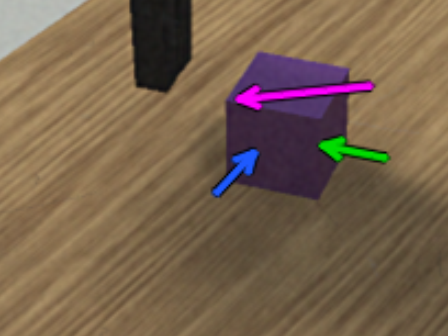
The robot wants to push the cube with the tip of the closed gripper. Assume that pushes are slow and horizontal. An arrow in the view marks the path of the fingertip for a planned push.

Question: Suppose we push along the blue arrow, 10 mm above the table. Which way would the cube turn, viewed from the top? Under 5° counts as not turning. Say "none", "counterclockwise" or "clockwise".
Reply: clockwise
